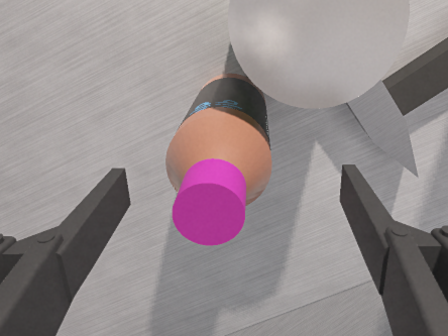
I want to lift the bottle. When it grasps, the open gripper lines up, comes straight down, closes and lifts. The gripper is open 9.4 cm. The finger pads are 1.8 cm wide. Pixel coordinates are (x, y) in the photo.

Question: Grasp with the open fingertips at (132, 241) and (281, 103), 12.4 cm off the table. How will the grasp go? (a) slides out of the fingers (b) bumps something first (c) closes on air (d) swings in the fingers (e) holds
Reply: e
